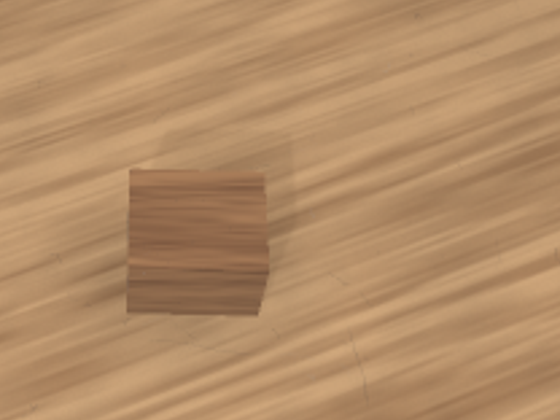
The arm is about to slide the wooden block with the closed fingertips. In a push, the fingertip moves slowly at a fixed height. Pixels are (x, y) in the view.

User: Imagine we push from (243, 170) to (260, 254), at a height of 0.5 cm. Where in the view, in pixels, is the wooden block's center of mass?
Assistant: (194, 243)

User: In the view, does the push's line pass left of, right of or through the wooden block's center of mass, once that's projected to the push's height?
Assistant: Right of it

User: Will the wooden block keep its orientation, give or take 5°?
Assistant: No
